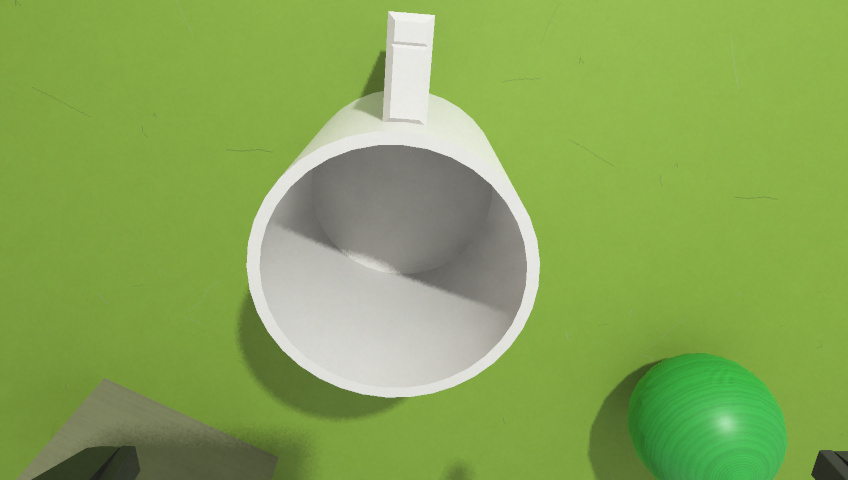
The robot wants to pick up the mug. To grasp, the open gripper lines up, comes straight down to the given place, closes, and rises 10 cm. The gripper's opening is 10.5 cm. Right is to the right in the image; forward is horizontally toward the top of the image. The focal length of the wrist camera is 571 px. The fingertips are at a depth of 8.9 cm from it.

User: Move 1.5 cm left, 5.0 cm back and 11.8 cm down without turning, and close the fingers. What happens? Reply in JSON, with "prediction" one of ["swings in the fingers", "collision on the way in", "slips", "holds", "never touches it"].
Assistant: {"prediction": "slips"}

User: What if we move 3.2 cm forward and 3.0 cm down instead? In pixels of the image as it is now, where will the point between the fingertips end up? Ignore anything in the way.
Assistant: (469, 202)

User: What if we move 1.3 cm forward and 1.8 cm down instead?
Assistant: (471, 324)

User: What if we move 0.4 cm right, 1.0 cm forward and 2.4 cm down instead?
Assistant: (490, 324)

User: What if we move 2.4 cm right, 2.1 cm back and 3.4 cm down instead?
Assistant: (564, 422)

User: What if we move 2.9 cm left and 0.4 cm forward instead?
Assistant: (286, 439)

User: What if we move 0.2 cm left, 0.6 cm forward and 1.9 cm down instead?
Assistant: (460, 357)
